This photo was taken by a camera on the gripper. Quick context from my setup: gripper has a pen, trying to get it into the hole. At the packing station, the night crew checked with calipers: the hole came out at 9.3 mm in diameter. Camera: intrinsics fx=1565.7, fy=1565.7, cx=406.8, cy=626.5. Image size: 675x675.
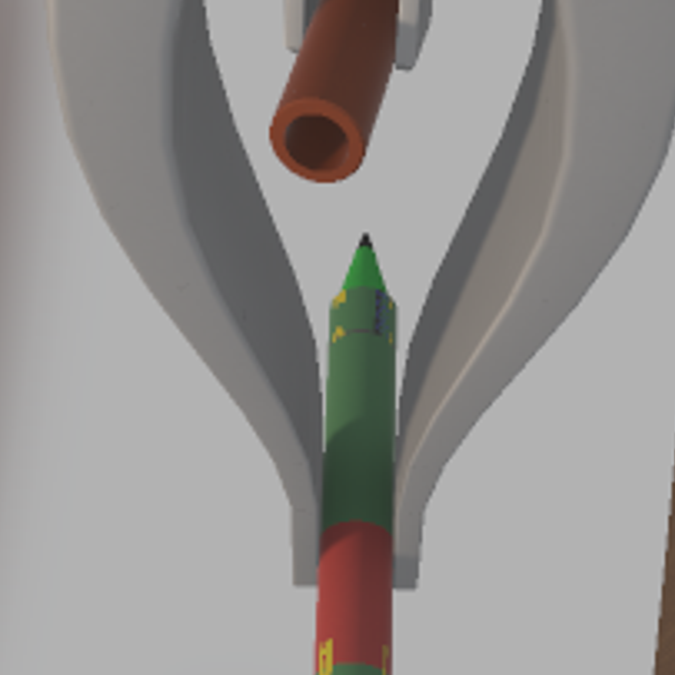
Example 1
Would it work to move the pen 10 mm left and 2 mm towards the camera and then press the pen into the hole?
No. Swing the pen's tail end 11° left and 4° towards the camera, pivoting on its leading end. Then make that move, and slide it straight in.

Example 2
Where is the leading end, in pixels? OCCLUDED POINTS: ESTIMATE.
(365, 235)

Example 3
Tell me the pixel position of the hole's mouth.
(316, 143)

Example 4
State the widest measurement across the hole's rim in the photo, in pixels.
68 px

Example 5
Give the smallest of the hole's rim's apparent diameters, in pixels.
55 px

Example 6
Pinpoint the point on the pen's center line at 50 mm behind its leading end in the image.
(356, 544)

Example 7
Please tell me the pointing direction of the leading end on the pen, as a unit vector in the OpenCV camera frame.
[0.01, -0.86, 0.51]

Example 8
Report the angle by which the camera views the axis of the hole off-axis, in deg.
37°

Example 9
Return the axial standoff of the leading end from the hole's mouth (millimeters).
13 mm

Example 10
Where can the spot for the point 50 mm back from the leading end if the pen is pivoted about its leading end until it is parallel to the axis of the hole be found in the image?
(282, 507)

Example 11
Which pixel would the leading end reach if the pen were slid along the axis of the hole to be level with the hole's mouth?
(383, 178)
